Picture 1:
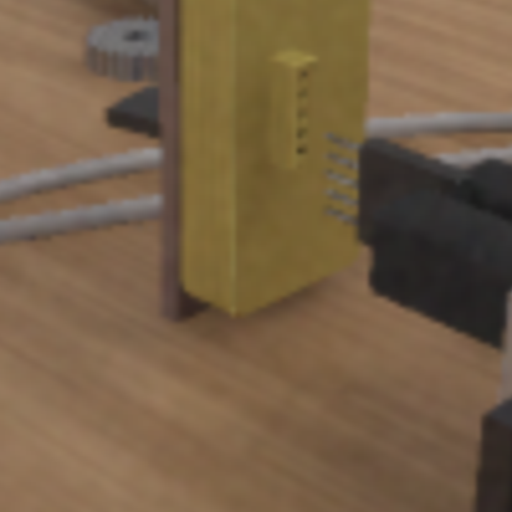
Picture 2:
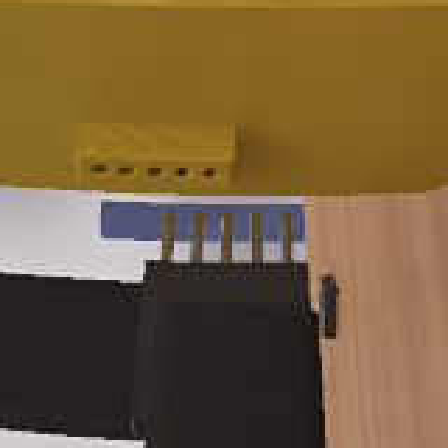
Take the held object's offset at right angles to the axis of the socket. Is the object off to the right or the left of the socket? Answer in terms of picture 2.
It's off to the right.

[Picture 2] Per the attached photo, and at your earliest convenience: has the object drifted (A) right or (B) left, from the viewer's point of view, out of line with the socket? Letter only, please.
A

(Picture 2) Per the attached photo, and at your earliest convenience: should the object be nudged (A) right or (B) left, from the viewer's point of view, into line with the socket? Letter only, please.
B
